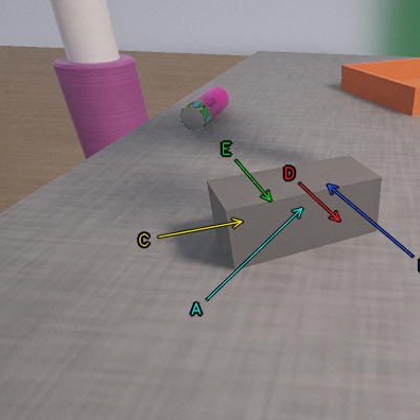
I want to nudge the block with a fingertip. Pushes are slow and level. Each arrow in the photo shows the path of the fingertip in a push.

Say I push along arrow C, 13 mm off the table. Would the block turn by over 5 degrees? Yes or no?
No
